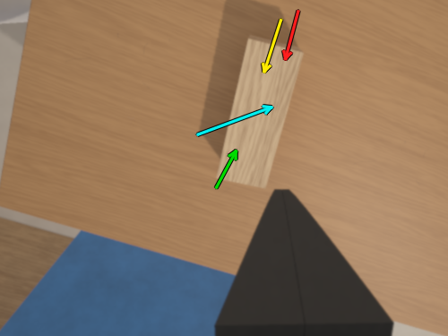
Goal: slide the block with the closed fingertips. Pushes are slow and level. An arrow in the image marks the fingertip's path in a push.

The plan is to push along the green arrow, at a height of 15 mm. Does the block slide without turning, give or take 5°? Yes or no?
Yes

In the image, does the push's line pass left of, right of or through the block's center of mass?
Through it

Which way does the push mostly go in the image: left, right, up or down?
up

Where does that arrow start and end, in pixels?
From [216, 187] to [235, 151]
